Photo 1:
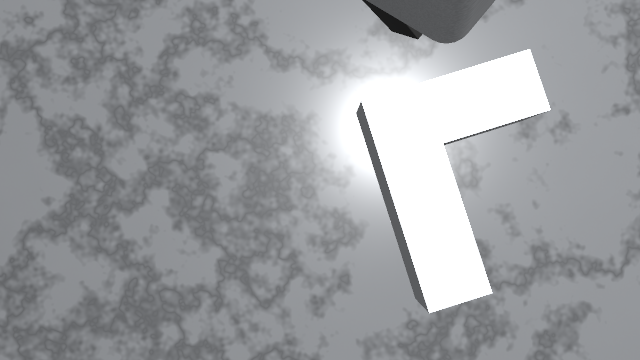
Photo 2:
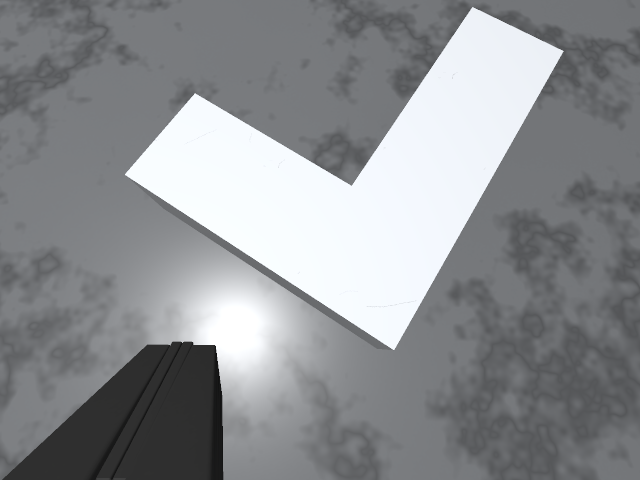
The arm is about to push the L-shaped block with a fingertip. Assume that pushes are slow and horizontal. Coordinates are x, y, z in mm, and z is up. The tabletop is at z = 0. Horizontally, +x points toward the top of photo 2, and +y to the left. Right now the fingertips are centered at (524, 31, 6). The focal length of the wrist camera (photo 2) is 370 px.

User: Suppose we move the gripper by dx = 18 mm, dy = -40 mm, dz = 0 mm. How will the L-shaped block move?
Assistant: It slides, and turns counterclockwise by about 15° (seen from above).
